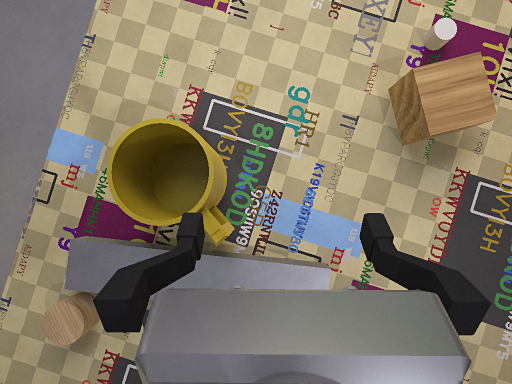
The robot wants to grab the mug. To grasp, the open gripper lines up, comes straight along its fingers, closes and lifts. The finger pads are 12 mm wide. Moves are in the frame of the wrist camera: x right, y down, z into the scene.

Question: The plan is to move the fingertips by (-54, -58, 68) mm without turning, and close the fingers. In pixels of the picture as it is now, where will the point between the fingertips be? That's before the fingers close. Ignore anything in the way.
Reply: (191, 127)

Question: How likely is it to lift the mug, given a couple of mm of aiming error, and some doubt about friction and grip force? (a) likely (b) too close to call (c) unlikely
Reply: c

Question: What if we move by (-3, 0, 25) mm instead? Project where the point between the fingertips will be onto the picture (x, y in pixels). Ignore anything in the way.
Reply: (272, 220)

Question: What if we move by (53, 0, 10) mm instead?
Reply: (387, 223)

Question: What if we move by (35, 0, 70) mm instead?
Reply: (327, 215)

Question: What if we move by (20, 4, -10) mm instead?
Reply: (330, 237)
